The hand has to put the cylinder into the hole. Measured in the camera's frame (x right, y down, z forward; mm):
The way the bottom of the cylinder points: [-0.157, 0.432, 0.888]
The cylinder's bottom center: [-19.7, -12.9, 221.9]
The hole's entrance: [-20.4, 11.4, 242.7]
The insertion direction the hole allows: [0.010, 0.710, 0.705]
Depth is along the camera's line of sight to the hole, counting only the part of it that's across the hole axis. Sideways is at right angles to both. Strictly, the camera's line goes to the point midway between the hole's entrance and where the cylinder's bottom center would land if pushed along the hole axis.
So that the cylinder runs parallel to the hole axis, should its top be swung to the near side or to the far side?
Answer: Far side
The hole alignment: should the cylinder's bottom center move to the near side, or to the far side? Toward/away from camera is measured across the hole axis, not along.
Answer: Near side
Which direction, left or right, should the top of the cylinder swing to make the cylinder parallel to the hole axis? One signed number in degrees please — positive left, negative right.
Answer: +7
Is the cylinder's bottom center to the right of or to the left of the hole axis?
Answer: Right
